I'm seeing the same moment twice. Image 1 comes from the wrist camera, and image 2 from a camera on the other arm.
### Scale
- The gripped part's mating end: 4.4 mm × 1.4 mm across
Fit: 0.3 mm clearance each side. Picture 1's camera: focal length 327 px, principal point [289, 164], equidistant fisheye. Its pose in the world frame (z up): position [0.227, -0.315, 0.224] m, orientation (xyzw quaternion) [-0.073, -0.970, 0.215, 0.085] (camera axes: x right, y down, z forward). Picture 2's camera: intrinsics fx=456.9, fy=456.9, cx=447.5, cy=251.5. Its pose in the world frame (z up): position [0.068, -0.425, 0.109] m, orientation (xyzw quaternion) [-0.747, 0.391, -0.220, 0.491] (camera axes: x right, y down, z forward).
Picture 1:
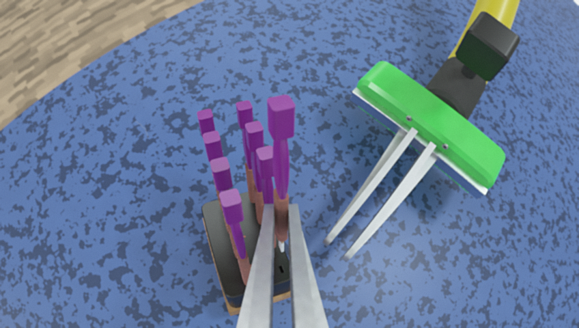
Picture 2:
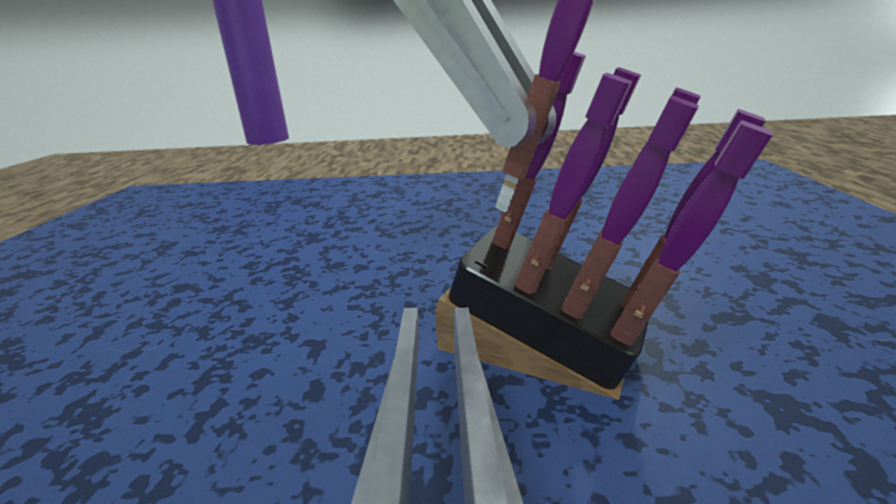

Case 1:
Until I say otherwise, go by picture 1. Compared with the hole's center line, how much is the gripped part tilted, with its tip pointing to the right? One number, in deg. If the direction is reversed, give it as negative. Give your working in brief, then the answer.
Tip at [281, 248]
50 mm back along its center line: [281, 188]
If it were straight, that would be at [280, 188]
The difference has a component of 0.2 px to the right
At about 2.44 px/mm, that's 0.2 / 2.44 = 0.1 mm
Its back end leans asin(0.1 / 50) = 0° that way
=> 0

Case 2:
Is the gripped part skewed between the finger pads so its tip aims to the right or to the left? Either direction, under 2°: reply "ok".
ok
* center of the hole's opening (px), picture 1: [281, 269]
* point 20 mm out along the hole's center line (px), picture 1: [281, 253]
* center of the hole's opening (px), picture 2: [481, 264]
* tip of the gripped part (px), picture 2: [501, 209]
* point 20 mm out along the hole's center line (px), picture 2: [496, 221]
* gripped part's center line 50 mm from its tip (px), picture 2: [551, 67]
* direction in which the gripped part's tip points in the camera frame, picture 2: [-0.24, 0.80, 0.55]
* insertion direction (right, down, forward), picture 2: [-0.24, 0.80, 0.54]
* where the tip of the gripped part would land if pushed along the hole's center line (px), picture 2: [481, 264]
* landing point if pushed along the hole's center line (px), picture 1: [281, 269]
